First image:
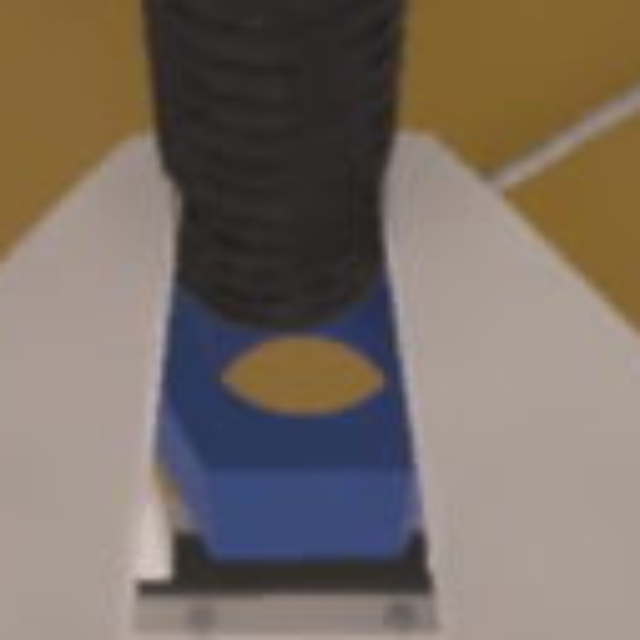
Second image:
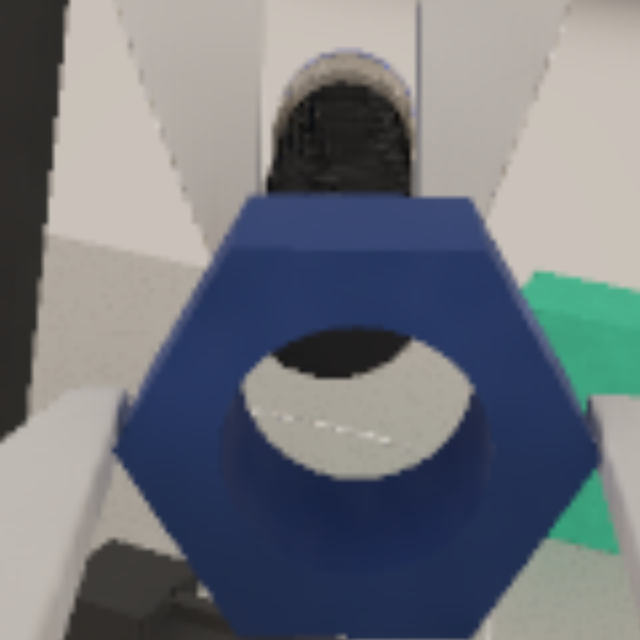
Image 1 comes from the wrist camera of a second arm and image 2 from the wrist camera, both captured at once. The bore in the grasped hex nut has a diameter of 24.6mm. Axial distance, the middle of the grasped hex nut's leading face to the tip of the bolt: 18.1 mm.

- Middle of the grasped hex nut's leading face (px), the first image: (303,323)
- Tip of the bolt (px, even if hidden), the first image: (278,249)
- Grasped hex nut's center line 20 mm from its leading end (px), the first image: (302,413)
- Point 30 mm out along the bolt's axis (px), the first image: (280,402)
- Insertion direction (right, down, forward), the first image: [-0.02, -0.74, -0.67]
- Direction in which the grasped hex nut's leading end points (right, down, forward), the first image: [-0.02, -0.74, -0.67]
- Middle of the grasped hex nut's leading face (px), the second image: (357,372)
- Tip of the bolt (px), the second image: (333,290)
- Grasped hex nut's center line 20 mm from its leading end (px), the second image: (355,453)
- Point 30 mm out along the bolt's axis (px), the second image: (326,385)
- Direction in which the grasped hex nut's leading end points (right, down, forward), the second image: [0.04, -0.33, 0.94]
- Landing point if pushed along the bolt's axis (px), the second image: (357,317)
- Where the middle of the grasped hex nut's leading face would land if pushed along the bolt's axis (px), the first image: (304,225)
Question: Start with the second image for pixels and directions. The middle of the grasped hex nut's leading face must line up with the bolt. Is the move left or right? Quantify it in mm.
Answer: Left, 3 mm
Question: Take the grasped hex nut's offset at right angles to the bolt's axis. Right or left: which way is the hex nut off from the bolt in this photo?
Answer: It's off to the right.
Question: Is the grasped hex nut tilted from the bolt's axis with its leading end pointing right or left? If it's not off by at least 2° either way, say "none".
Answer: none
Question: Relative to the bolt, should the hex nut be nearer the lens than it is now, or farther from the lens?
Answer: Nearer
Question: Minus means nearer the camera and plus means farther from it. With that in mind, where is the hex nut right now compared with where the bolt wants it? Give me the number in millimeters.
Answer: +3 mm
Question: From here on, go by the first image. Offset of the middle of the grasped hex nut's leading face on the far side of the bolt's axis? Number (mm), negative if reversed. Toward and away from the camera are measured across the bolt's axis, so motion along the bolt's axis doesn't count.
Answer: 3
